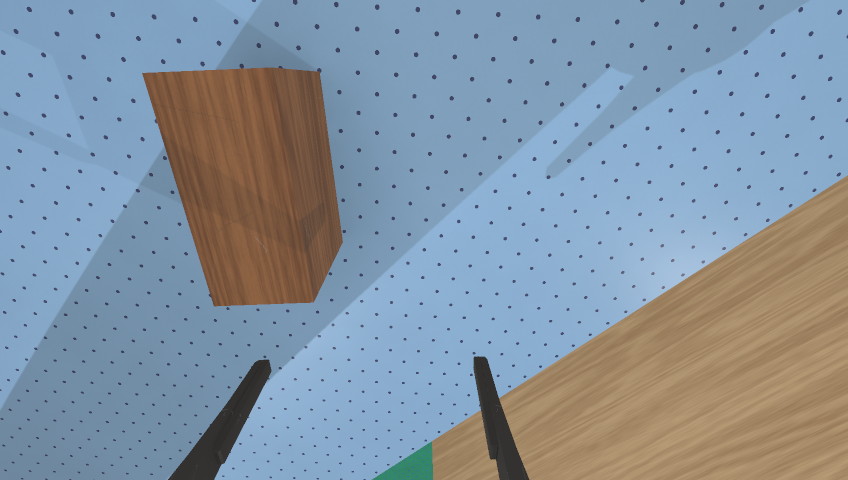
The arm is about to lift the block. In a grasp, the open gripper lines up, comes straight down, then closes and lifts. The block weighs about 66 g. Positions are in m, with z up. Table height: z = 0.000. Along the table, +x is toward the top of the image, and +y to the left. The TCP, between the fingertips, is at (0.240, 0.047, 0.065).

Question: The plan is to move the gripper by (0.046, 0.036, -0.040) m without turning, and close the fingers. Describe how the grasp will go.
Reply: It's held firmly, and lifts cleanly.
